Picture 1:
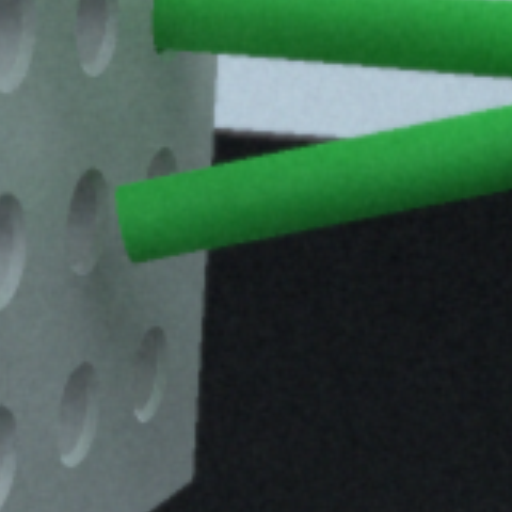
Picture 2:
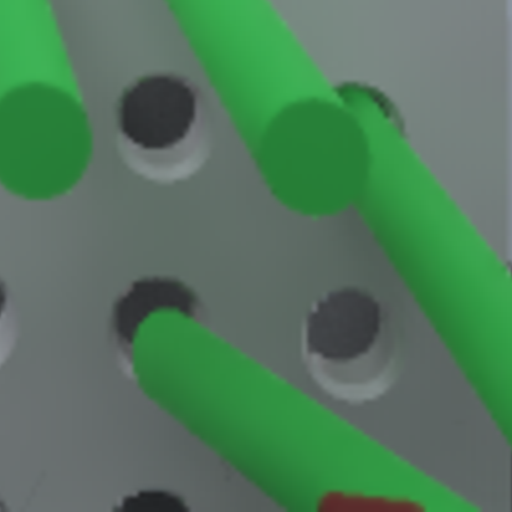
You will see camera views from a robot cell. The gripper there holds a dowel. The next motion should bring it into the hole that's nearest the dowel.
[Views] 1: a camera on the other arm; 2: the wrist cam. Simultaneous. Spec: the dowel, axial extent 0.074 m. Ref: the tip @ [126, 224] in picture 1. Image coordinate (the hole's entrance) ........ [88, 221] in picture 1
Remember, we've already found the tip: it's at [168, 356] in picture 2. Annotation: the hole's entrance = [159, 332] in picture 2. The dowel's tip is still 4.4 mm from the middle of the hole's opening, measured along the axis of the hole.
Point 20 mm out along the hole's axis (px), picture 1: [268, 243]
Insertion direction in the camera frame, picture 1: [-0.92, -0.12, 0.37]
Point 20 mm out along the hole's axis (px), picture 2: [205, 467]
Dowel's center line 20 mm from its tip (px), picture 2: [264, 428]
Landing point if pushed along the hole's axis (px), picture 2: [159, 330]
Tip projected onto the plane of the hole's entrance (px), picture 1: [88, 220]
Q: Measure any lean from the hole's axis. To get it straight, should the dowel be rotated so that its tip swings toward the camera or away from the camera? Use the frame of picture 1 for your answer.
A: Away from the camera
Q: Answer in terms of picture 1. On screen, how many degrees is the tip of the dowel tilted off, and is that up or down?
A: 18.1°, down
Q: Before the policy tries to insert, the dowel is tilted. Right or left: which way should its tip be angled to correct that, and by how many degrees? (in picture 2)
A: Right, 18.4 degrees
